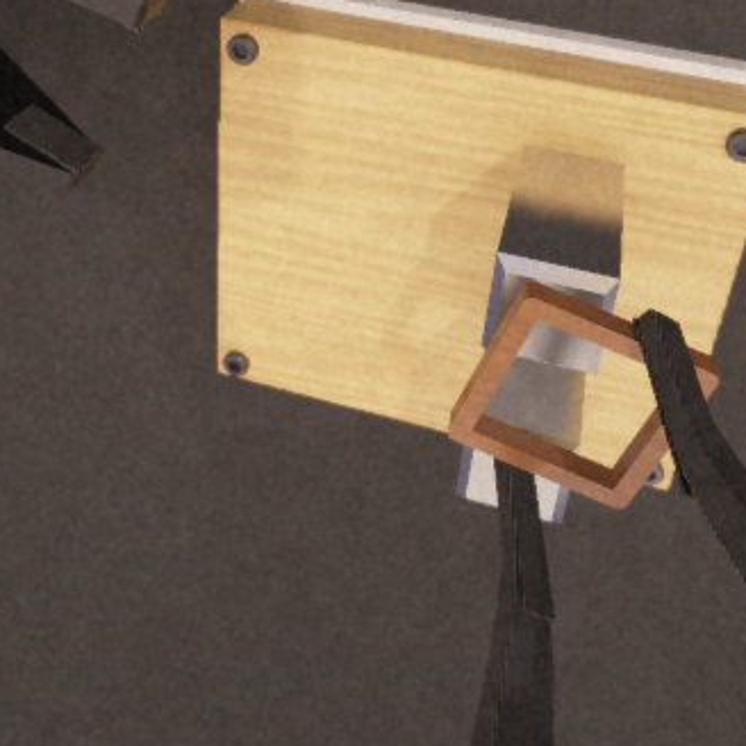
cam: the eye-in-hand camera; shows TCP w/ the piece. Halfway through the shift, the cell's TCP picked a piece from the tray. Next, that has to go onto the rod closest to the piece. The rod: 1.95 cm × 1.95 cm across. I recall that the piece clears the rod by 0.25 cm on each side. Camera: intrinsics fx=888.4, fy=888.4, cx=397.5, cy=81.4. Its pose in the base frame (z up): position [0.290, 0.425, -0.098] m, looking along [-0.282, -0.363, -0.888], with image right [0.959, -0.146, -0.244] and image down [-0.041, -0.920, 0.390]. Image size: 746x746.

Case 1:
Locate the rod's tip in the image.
[546, 322]
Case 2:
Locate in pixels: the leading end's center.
[576, 387]
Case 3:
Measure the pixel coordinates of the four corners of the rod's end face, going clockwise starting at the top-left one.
[505, 272], [604, 294], [586, 371], [492, 348]
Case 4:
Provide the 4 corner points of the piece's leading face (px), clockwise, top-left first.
[527, 276], [717, 357], [620, 488], [447, 415]
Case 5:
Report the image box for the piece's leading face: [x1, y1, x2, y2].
[447, 276, 717, 488]
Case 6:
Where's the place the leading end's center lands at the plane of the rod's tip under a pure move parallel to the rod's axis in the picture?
[578, 369]
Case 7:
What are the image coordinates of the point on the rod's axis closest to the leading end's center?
[544, 339]
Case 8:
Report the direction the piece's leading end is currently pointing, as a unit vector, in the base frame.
[-0.09, 0.01, -1.00]
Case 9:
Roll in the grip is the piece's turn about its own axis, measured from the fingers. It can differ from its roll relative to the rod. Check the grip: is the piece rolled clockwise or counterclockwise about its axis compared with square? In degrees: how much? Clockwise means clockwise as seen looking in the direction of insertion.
11 degrees counterclockwise
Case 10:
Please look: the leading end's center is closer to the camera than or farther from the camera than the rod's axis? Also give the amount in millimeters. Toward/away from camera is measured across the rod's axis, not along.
8 mm farther
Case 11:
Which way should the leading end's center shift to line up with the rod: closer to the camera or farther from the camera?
closer
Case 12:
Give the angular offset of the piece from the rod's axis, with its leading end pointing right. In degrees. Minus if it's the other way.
-5
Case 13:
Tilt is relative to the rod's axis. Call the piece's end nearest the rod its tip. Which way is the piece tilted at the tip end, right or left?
Left
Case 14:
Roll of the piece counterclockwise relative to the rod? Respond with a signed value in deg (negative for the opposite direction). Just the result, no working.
-16
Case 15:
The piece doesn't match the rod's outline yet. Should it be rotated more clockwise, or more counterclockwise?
It should be rotated more counterclockwise.
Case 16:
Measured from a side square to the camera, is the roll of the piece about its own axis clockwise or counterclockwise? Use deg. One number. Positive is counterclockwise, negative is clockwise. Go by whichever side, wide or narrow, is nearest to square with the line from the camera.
-28
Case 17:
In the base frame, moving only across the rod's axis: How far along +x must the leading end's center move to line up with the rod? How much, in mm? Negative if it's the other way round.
-4
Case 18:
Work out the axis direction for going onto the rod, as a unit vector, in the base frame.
[0.00, 0.00, -1.00]
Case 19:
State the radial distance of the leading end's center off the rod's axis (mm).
10
